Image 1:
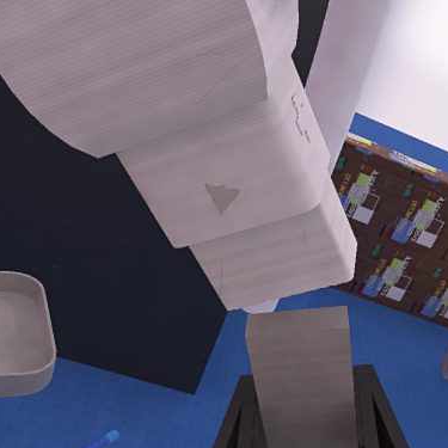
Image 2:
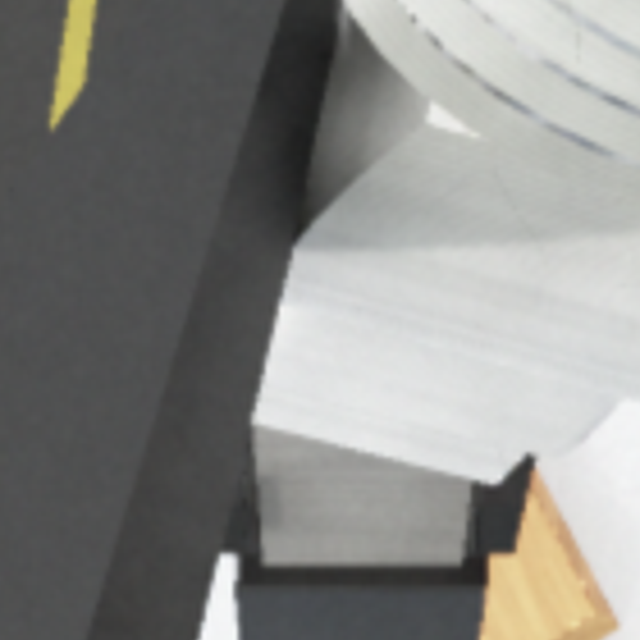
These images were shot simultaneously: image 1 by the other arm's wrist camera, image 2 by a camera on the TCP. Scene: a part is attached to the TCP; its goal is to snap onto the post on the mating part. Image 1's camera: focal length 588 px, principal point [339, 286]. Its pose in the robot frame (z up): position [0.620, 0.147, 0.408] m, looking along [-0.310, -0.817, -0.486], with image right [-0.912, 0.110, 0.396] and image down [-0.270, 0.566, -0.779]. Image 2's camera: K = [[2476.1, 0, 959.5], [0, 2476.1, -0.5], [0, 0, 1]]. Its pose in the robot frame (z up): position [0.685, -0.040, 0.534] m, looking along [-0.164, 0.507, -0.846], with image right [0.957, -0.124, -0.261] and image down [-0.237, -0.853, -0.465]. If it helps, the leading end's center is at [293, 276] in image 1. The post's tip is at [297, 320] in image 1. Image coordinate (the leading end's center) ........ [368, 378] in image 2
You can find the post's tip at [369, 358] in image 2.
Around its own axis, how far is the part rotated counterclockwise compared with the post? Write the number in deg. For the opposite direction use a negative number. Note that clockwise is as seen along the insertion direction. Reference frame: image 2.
-8
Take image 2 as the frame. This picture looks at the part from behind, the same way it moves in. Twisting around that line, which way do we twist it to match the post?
Counterclockwise.
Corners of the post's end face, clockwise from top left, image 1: [247, 314], [346, 305], [349, 327], [244, 336]
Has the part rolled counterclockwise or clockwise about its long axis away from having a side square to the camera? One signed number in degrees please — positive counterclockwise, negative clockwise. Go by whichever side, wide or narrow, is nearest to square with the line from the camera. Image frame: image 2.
25
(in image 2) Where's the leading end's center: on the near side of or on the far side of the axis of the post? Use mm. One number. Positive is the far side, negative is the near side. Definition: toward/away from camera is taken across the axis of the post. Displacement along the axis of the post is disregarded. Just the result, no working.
-5.0
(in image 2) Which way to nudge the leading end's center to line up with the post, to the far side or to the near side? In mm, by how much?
5.0 mm to the far side
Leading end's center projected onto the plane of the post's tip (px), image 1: [296, 305]
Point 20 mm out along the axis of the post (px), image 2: [372, 263]
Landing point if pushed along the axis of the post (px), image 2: [367, 410]
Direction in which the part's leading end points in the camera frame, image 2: [-0.47, 0.48, 0.74]
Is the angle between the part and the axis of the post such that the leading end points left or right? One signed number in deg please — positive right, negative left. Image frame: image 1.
16
